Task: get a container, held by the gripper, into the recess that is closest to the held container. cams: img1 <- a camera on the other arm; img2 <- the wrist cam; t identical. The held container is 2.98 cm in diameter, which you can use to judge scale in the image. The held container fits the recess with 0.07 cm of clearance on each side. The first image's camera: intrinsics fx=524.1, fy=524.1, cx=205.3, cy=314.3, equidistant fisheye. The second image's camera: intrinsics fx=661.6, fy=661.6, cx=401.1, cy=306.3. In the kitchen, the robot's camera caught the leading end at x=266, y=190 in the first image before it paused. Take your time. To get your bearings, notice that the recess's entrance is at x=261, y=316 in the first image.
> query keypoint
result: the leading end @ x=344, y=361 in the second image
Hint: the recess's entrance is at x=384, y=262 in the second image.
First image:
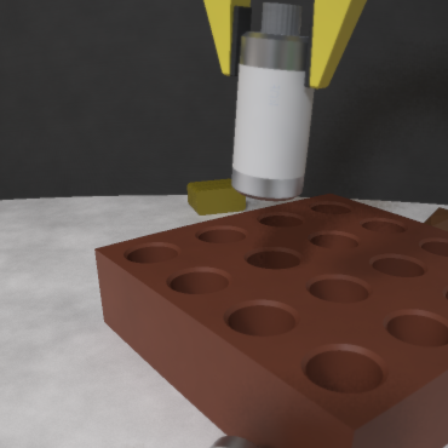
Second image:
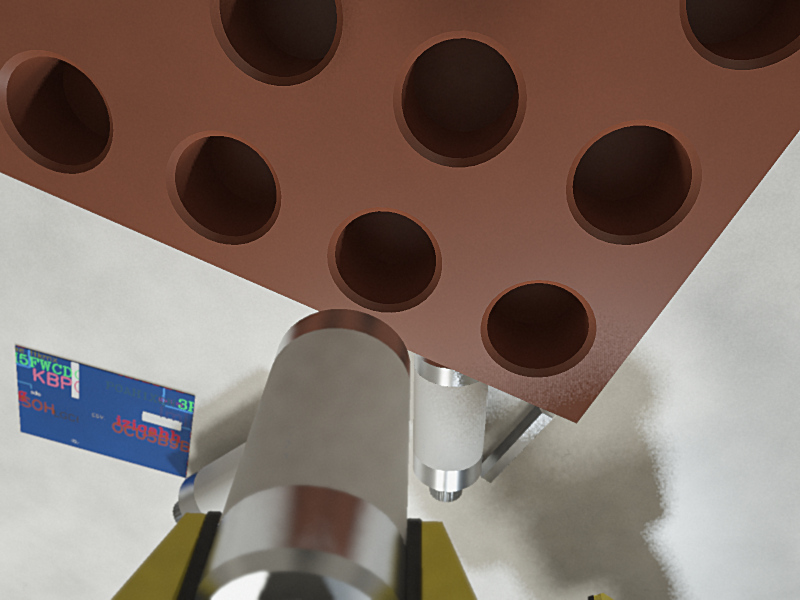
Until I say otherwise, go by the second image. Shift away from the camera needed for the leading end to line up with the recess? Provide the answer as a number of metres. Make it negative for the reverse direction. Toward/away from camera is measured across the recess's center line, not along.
+0.003

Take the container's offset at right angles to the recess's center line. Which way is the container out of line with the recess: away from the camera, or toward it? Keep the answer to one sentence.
It is out of line toward the camera.

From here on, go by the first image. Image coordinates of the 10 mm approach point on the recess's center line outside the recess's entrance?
x=262, y=297

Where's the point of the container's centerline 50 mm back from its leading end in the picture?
x=277, y=72

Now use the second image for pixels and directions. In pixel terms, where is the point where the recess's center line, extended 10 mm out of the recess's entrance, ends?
x=378, y=277

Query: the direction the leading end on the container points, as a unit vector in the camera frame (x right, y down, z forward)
[0.03, -0.50, 0.86]

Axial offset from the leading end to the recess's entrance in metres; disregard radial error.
0.058 m

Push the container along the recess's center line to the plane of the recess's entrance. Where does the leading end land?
x=384, y=252

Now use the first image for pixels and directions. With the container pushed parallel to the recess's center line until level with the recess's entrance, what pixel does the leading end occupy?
x=264, y=314

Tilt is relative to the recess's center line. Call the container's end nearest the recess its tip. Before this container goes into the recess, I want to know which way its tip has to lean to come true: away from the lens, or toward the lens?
Toward the lens

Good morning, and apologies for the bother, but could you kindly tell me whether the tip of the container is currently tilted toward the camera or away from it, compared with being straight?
Away
